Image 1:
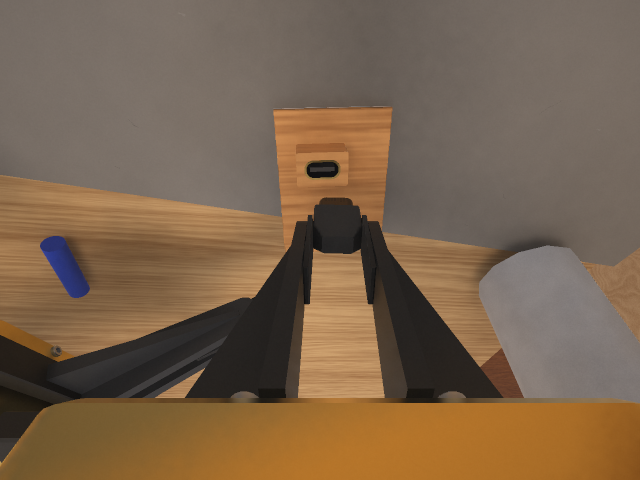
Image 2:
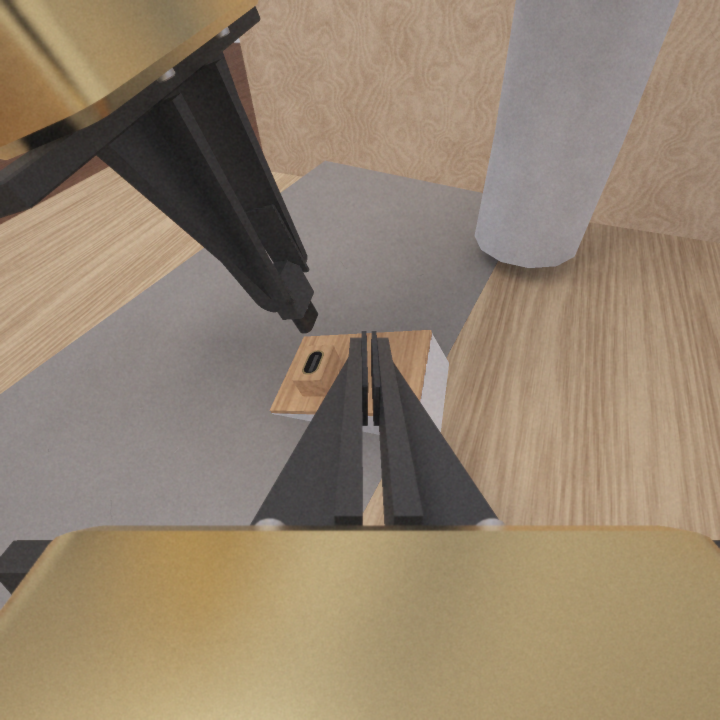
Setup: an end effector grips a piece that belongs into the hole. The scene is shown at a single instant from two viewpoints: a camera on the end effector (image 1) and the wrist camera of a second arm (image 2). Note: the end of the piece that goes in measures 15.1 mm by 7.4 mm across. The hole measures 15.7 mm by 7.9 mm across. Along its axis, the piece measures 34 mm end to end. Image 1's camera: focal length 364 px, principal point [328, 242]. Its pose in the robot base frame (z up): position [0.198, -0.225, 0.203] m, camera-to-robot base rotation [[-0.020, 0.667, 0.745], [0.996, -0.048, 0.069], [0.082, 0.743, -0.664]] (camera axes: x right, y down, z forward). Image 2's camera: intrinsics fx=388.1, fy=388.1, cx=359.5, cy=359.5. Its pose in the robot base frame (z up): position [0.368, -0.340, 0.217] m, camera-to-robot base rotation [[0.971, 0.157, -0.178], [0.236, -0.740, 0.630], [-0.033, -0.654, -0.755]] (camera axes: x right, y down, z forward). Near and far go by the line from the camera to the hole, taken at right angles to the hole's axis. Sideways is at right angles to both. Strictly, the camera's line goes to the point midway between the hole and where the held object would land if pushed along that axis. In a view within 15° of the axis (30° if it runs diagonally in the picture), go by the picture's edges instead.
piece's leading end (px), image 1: [336, 204]
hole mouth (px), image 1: [322, 170]
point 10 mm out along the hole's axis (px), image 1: [324, 177]
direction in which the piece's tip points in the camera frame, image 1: [0.00, -0.52, 0.85]
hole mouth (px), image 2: [313, 362]
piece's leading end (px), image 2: [309, 322]
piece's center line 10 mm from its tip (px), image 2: [300, 308]
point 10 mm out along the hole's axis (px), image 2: [305, 349]
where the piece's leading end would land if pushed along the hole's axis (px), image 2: [326, 356]
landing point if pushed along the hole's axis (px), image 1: [331, 182]
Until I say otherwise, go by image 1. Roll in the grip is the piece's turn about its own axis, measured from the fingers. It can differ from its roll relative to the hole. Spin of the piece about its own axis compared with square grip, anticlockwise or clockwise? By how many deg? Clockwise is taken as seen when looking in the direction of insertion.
1.7° clockwise
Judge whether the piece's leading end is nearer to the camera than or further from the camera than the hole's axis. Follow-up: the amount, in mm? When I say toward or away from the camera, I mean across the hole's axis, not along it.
7.5 mm further
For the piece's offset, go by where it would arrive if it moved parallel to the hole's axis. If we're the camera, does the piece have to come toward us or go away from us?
toward us
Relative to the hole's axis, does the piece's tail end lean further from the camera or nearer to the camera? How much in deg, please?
2.0° nearer
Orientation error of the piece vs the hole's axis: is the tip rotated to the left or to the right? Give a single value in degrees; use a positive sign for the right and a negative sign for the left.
4.5
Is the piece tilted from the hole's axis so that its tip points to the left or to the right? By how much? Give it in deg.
4.5° right
